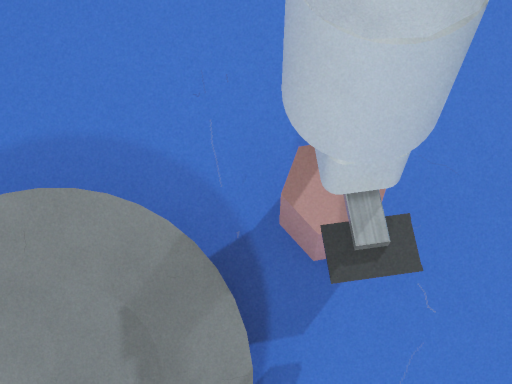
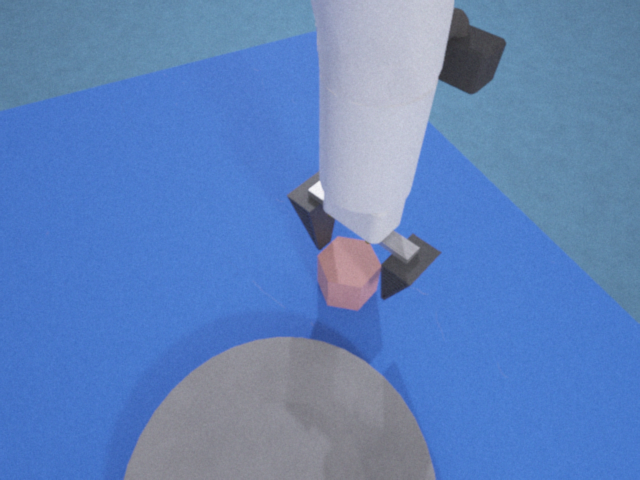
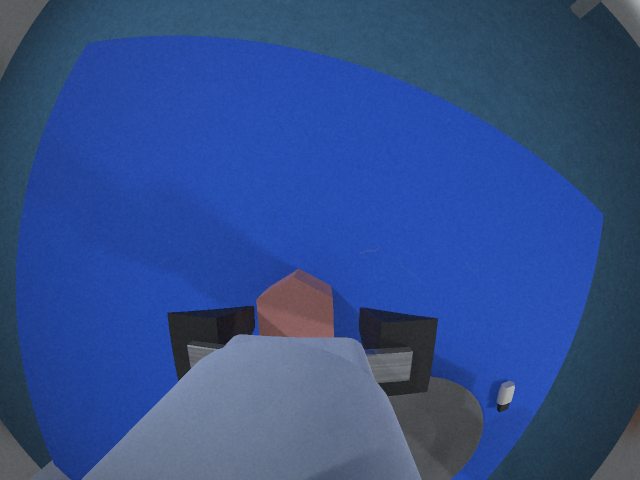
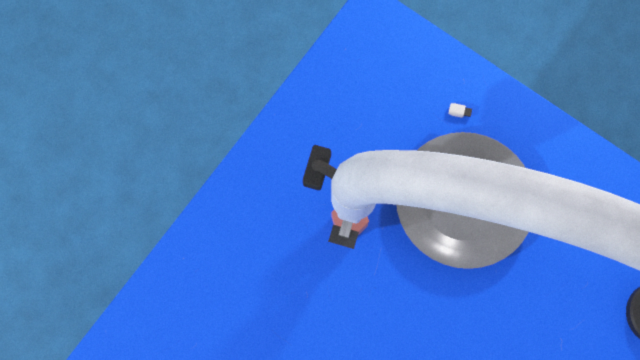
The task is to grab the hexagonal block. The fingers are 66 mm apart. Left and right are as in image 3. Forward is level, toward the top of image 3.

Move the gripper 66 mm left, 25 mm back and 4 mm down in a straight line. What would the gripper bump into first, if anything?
The hexagonal block
